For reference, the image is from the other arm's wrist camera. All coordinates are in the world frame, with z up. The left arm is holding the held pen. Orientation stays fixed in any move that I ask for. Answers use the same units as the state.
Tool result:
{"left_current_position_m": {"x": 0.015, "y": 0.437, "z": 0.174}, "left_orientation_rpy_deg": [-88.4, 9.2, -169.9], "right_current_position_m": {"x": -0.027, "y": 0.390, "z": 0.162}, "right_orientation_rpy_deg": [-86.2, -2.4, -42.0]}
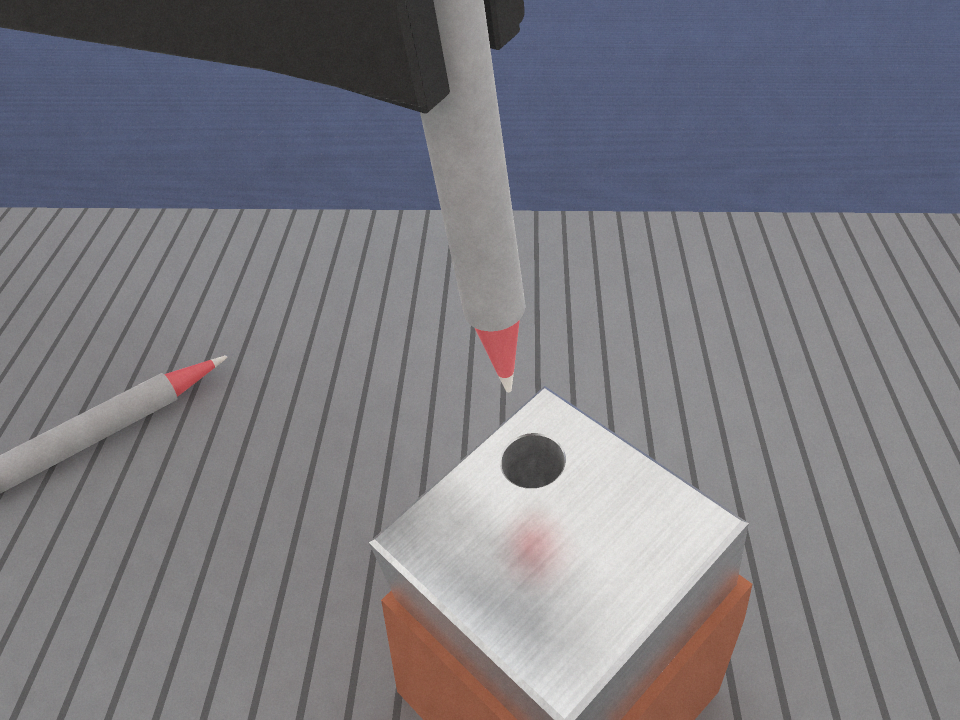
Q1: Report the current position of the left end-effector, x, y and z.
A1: {"x": 0.015, "y": 0.437, "z": 0.174}
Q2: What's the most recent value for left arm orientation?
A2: [-88.4, 9.2, -169.9]
